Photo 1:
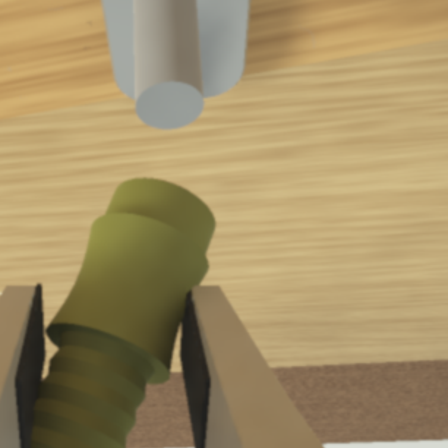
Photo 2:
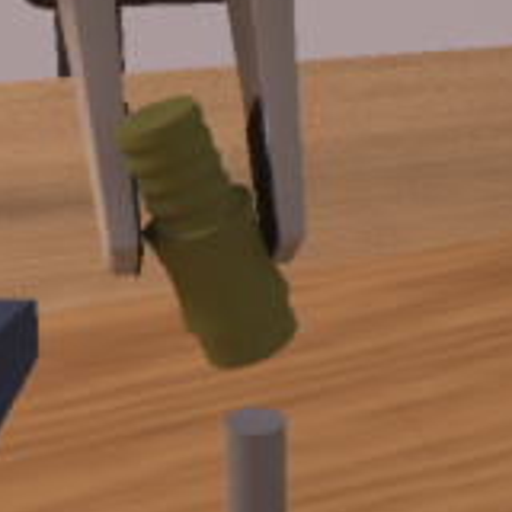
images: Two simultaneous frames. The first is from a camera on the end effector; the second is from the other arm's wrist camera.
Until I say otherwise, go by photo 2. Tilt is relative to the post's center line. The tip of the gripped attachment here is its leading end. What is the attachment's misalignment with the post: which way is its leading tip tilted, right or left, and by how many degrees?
Right, 20 degrees
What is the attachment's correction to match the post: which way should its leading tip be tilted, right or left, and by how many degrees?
Left, 20 degrees
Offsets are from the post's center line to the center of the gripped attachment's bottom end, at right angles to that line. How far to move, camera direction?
5 mm away from the camera.
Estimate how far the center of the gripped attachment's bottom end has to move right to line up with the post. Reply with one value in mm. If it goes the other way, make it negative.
0
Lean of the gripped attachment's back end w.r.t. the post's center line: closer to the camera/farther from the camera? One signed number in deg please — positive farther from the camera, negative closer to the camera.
-6
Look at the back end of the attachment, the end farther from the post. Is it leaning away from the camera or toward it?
Toward it
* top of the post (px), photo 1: x=169, y=106
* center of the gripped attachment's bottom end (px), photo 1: x=164, y=210
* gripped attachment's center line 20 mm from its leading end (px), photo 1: x=124, y=310
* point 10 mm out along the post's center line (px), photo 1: x=171, y=151
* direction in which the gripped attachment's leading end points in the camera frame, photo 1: [0.35, -0.87, 0.34]
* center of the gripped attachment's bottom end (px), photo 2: x=252, y=341
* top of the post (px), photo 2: x=255, y=420
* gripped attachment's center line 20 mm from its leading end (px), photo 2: x=213, y=252
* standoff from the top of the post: 19 mm
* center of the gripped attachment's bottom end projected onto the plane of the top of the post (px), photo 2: x=253, y=430
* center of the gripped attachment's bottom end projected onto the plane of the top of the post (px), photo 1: x=161, y=123
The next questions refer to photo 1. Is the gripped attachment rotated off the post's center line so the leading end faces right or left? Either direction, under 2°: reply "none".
right
